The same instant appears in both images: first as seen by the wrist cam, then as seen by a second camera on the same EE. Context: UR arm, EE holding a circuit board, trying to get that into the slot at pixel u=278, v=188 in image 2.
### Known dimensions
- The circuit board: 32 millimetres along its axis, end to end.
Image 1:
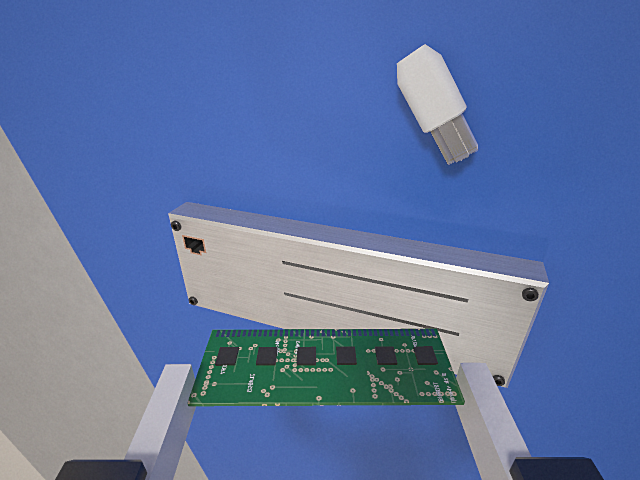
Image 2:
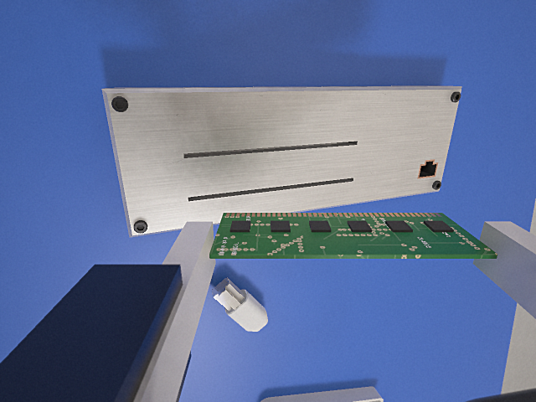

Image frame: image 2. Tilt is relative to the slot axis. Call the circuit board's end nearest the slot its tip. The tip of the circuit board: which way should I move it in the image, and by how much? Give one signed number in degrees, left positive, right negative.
20°
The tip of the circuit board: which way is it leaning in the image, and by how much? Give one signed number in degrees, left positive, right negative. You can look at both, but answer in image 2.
-20°
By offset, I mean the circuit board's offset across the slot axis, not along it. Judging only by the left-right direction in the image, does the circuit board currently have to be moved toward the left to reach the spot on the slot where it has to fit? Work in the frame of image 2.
Yes
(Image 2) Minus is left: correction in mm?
-8.6 mm
